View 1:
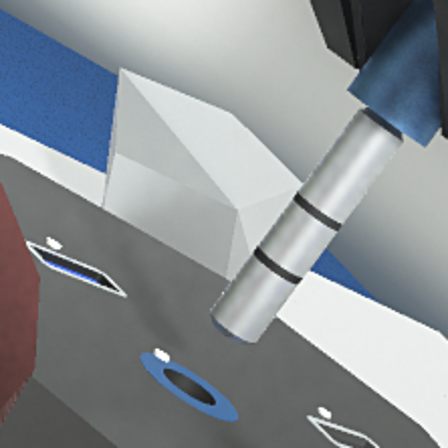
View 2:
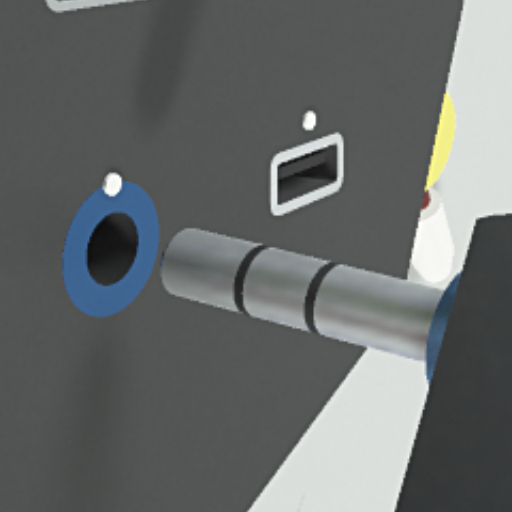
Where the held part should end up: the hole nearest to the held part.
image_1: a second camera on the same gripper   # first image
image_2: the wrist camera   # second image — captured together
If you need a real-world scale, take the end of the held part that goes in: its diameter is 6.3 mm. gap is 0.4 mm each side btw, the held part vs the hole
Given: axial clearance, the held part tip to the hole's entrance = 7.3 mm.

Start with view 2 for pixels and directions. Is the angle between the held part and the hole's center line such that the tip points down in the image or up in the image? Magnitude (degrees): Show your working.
Tip at [176, 259]
20 mm back along its center line: [358, 306]
If it were straight, that would be at [360, 294]
The difference has a component of 11.6 px down in the image
At about 11.6 px/mm, that's 11.6 / 11.6 = 1.0 mm
Its rear end leans asin(1.0 / 20) = 3° that way, so its tip points up in the image
=> Up, 3 degrees
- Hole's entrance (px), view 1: [189, 387]
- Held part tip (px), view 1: [228, 332]
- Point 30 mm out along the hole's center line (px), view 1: [342, 166]
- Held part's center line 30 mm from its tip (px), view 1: [386, 118]
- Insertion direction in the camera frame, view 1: [-0.56, 0.82, -0.08]
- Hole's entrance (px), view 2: [112, 248]
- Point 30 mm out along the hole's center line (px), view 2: [384, 301]
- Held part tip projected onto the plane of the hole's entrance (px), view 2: [114, 247]
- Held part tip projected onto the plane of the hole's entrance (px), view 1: [190, 387]

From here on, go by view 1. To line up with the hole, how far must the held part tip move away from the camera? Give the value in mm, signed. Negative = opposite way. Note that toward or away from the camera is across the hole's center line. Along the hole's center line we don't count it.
-0.2
